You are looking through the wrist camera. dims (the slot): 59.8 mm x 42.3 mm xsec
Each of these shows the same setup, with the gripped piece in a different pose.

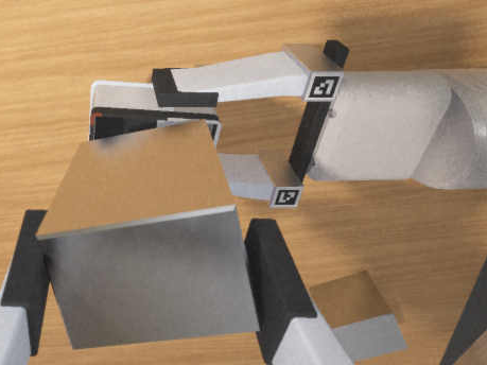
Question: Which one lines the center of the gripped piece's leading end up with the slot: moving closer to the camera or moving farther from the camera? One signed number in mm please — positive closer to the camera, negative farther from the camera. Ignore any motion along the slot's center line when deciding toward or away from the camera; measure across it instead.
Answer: -4.7

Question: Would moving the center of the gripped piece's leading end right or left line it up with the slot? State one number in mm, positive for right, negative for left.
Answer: 0.9

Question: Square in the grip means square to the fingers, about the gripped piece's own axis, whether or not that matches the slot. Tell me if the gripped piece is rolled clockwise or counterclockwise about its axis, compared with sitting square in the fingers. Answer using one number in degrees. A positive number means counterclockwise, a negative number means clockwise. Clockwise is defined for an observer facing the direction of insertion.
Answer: 17
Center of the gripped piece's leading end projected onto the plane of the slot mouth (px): x=148, y=146

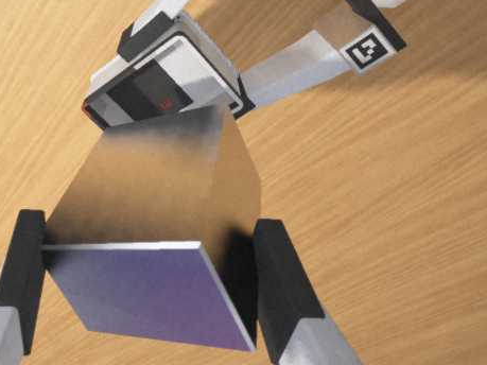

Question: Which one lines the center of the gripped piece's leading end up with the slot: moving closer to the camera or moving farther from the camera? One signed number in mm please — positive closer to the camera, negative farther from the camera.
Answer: 12.2

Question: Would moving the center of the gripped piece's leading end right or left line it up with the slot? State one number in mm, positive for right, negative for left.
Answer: -11.3

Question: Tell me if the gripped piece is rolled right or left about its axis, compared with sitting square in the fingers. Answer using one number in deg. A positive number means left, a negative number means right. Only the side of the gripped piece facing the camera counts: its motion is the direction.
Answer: 30
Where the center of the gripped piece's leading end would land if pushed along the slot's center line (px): x=180, y=130

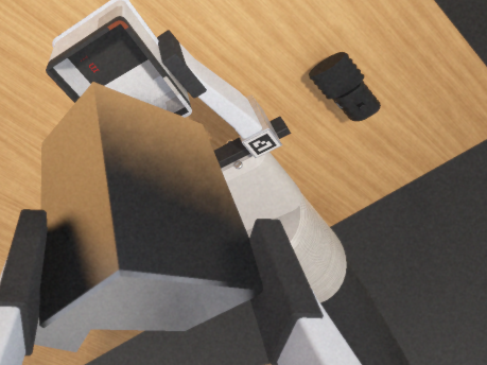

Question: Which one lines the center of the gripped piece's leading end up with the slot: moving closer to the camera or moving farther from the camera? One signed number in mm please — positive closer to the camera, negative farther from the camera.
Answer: 3.1

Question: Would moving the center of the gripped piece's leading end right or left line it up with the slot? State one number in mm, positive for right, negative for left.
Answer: -1.5

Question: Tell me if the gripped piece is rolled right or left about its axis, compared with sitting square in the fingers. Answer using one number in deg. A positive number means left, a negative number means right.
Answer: -33
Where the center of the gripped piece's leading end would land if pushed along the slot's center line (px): x=123, y=96

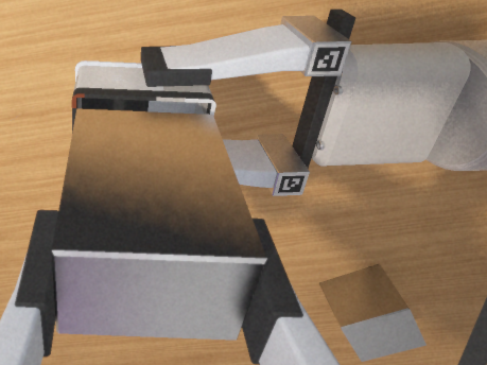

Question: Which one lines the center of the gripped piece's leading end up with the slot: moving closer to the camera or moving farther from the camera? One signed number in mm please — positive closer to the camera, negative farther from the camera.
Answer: 0.0

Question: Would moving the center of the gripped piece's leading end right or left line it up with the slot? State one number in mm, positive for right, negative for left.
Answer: 0.0

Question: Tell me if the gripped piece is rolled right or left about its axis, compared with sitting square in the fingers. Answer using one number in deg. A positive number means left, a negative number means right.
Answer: 0
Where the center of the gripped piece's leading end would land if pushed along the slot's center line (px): x=140, y=138

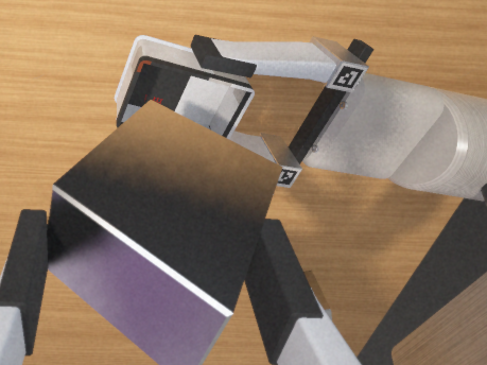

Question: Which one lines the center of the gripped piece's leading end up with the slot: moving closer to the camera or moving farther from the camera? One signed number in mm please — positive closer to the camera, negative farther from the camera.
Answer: -0.7

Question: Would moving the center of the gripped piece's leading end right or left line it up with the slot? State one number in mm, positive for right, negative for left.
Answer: -0.2

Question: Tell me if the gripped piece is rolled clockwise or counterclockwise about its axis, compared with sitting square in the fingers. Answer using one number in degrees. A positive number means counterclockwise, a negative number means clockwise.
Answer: -9
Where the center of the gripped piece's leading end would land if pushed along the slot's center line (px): x=183, y=109

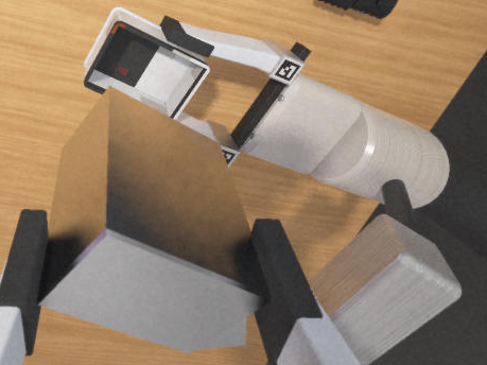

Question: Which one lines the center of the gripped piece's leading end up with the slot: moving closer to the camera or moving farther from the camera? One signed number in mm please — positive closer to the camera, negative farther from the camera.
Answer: 0.8

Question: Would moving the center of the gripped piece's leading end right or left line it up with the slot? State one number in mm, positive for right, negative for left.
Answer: 8.7

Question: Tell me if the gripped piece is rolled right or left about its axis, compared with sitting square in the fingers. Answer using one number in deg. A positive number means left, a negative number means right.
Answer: -30
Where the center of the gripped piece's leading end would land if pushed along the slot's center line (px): x=132, y=80

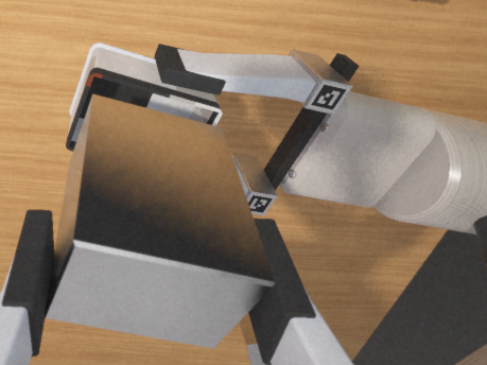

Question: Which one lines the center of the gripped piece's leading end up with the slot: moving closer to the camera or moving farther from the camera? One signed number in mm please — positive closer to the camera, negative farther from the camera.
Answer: -0.2

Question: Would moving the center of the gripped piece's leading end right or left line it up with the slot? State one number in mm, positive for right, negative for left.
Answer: -0.2

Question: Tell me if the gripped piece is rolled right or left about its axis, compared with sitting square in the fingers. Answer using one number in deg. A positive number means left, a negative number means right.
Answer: -15
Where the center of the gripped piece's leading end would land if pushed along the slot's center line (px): x=142, y=130
